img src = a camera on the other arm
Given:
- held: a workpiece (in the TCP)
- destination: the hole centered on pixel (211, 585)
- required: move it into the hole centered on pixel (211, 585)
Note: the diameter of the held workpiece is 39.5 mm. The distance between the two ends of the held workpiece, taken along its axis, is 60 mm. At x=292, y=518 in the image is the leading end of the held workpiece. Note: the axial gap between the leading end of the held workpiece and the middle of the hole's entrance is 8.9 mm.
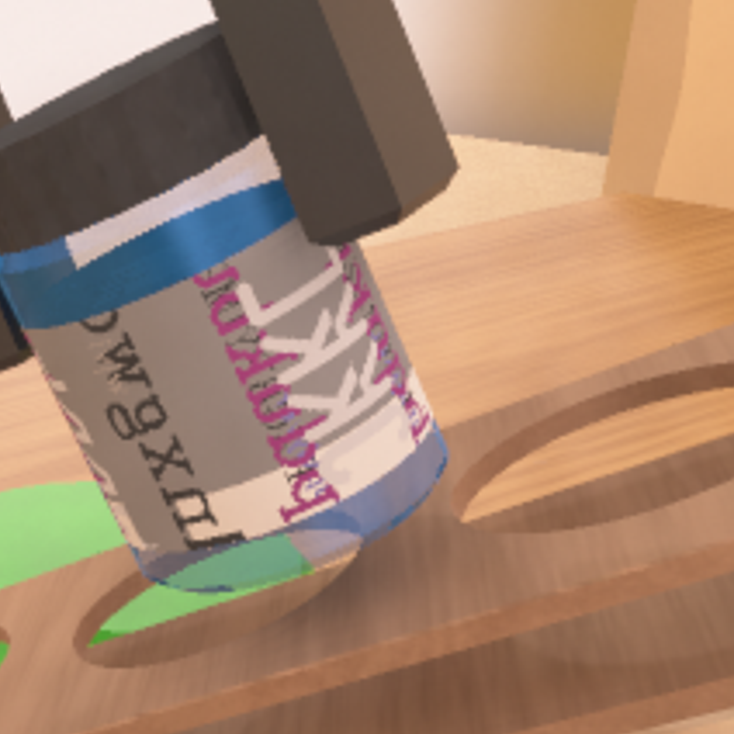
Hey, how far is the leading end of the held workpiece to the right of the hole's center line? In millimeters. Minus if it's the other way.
13
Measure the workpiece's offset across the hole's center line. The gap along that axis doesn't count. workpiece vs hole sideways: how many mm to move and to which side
13 mm, left
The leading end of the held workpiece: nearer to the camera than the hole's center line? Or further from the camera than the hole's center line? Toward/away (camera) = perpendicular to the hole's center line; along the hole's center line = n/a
nearer
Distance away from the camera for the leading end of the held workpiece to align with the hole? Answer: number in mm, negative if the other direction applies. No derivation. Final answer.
13
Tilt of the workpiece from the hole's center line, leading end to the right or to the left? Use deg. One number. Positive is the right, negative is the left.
-1
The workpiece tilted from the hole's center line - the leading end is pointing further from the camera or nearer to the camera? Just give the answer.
further
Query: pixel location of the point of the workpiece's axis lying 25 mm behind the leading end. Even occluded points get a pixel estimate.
x=212, y=345
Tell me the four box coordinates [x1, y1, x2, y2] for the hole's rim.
[73, 509, 361, 667]
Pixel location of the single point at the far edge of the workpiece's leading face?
x=267, y=478
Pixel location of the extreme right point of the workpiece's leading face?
x=431, y=460
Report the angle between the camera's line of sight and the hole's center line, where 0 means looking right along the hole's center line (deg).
69
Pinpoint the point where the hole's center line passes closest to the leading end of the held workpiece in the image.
x=184, y=530
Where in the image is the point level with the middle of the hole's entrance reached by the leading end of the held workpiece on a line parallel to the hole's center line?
x=321, y=578
